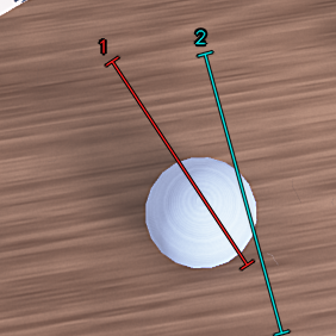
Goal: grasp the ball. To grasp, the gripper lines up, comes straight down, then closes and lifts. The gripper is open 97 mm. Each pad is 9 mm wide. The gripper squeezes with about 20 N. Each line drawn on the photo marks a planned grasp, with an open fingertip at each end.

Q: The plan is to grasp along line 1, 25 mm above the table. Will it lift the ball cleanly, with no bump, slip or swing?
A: Yes.
